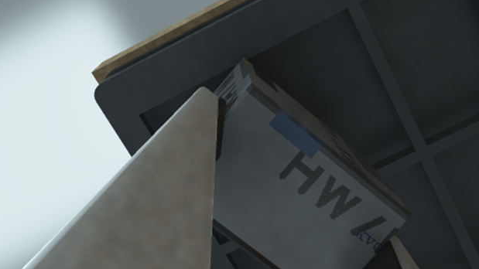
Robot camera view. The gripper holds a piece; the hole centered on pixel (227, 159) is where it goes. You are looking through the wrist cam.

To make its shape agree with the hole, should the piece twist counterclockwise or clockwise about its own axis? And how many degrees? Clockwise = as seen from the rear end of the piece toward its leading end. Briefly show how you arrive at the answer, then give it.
Across its leading end, its midline runs from (241, 184) to (304, 111)
Matched to the hole, that would run from (229, 170) to (315, 124)
So it's rolled about 22° counterclockwise
So: 22° clockwise
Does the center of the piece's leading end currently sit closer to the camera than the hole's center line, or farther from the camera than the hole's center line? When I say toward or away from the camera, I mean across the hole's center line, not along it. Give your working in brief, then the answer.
Leading end at (272, 147), hole at (227, 159)
Gap along the axis ≈ 3.9 mm
Pushed straight in, it lands at (271, 142)
Its miss has a component of 15.2 px closer to the camera
Scale that way ≈ 3.1 px/mm
Offset = 15.2 / 3.1 = 4.9 mm
So: Closer
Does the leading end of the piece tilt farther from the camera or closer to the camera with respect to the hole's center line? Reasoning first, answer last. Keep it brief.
If it were straight, the piece would be seen about 25° from end-on
It's seen about 19° from end-on
Its rear end leans 25 - 19 = 6° closer to the camera, so its leading end points farther from the camera
So: Farther
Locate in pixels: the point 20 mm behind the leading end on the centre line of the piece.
(280, 173)
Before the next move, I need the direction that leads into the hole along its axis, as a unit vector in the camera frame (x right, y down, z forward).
[-0.04, -0.25, 0.97]
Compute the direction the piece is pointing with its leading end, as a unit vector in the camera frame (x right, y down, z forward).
[-0.08, -0.15, 0.99]
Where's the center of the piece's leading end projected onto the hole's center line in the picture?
(226, 165)
